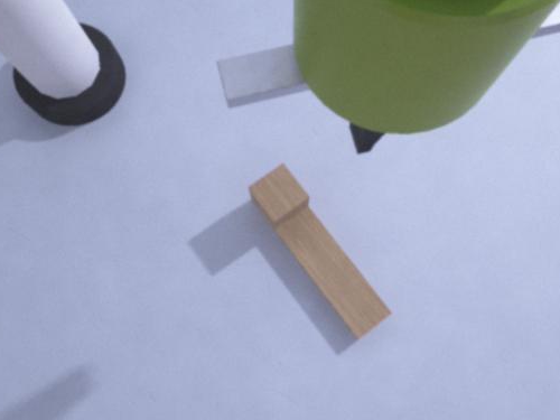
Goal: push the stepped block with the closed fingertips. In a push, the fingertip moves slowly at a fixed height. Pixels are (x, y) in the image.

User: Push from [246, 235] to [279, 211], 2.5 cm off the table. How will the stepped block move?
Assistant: It slides, and turns clockwise by about 10° (seen from above).
